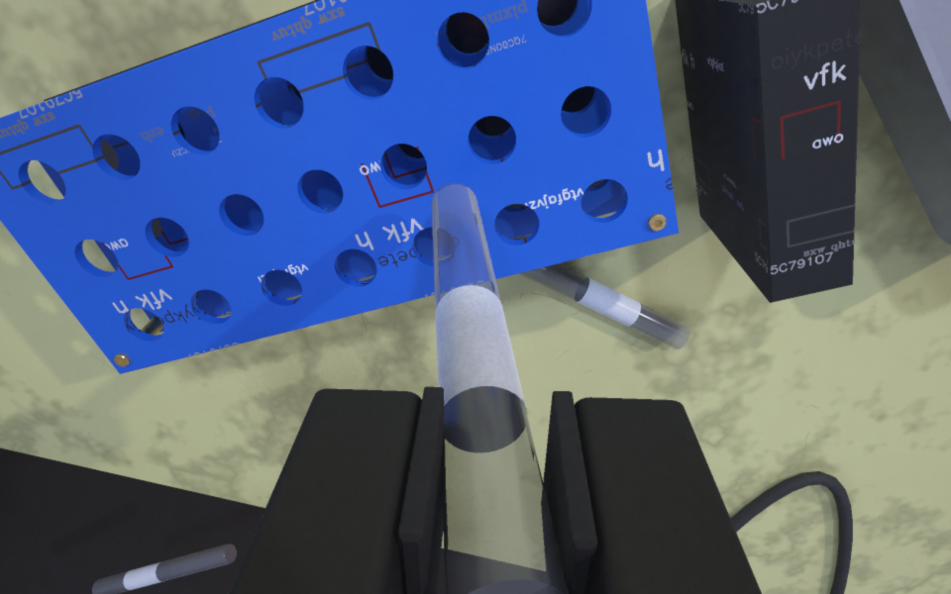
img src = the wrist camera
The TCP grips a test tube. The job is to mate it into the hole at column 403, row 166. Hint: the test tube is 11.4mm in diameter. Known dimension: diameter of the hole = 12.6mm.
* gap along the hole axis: 16.3 mm
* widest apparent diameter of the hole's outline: 48 px
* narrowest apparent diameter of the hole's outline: 44 px
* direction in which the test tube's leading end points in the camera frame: [-0.08, -0.50, 0.86]

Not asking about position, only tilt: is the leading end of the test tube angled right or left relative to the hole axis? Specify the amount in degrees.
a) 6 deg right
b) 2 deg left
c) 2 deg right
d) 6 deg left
d

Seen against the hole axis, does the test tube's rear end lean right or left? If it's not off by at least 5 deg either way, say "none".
right
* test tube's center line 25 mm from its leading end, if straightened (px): [446, 248]
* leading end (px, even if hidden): [454, 204]
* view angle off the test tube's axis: 21 deg
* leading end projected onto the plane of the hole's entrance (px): [458, 182]

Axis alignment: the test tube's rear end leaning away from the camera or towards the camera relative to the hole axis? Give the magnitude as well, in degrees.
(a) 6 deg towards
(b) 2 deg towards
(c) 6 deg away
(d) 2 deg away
b

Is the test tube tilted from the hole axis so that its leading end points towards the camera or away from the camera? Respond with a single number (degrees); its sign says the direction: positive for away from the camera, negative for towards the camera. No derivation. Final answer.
2
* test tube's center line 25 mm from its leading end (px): [460, 247]
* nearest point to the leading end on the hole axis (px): [393, 187]
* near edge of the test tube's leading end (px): [461, 185]
